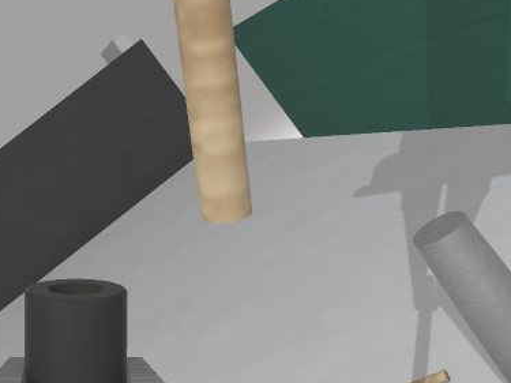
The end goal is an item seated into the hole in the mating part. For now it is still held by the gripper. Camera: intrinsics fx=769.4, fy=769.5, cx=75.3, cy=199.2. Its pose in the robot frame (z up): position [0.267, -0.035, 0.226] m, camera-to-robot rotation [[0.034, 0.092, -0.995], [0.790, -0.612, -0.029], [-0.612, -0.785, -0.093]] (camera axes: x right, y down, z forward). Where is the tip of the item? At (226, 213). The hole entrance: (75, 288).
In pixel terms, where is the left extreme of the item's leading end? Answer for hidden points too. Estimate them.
(200, 216)
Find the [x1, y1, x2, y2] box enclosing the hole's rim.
[48, 282, 103, 294]
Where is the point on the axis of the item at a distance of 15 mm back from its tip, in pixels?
(212, 95)
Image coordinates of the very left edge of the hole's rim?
(48, 287)
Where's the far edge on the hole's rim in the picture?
(78, 282)
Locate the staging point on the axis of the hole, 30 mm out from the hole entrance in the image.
(75, 79)
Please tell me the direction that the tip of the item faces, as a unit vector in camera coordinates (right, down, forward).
[0.17, 0.93, 0.32]
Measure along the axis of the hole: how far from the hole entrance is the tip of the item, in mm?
13 mm
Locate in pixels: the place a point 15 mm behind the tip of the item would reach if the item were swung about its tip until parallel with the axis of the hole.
(228, 91)
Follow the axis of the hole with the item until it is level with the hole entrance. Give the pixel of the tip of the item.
(224, 312)
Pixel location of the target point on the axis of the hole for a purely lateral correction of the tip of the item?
(75, 202)
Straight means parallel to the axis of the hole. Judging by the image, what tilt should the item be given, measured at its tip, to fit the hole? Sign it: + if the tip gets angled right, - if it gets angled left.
-8.6°
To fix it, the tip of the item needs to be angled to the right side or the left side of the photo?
It needs to be angled to the left side.
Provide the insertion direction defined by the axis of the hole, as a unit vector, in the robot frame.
[0.00, -0.61, -0.79]
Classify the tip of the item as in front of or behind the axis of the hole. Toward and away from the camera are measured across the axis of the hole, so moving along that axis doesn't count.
in front
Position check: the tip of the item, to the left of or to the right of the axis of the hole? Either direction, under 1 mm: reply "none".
right
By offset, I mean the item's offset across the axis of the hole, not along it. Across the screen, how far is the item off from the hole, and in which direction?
20 mm to the right
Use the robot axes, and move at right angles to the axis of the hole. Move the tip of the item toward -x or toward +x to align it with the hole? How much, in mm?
-x, 16 mm
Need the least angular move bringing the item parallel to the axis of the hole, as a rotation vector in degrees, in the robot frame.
[-10, -11, 8]
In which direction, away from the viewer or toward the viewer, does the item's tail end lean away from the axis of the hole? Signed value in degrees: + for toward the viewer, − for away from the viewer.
14.7
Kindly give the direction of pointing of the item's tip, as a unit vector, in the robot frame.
[-0.23, -0.44, -0.87]
